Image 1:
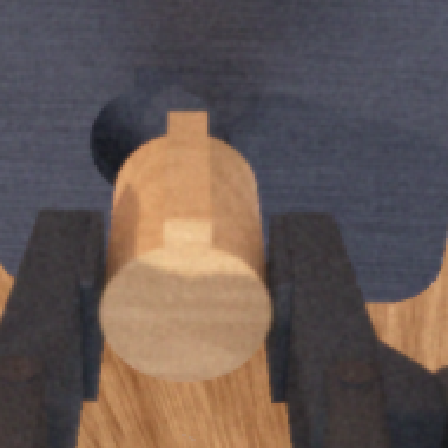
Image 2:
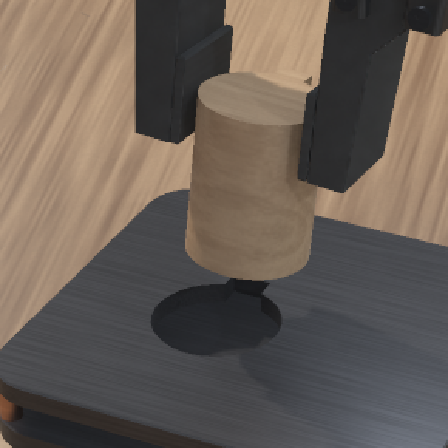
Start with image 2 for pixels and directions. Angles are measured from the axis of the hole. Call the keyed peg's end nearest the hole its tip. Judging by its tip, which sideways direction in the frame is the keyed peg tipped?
Left

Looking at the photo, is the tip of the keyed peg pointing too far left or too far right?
It's pointing too far left.

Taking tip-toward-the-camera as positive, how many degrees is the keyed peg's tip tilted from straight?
3 degrees

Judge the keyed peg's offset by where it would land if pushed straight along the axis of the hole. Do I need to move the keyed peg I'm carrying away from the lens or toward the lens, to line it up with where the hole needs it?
I need to move it away from the lens.

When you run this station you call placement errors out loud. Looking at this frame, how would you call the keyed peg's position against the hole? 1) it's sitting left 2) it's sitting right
2

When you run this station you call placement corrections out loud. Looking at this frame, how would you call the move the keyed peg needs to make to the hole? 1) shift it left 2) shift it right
1

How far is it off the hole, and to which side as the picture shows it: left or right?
7 mm to the right
